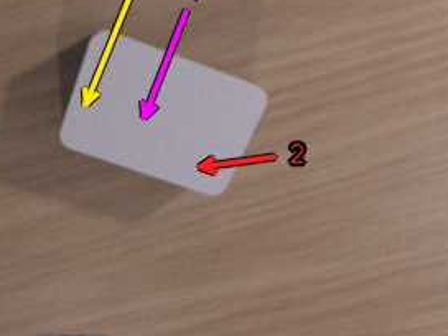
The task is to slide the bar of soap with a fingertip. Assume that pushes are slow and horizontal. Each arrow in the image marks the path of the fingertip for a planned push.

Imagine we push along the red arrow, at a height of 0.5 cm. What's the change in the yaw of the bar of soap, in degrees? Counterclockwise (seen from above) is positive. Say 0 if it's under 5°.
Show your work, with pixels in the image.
The push goes from (274, 156) to (200, 167).
In the image, it goes mostly left.
The center of mass is at (158, 113). Projected to the push's height, it's at (156, 109).
The push's line passes below the center of mass.
Pushing left, below the center of mass, turns it clockwise.
Answer: -14
